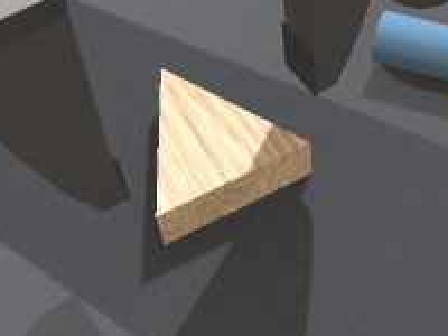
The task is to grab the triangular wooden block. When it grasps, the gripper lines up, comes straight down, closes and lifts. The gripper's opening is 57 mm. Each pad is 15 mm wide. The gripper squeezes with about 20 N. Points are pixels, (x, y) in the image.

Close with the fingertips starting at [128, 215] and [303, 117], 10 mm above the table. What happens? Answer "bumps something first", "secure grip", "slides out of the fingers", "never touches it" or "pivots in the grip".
secure grip
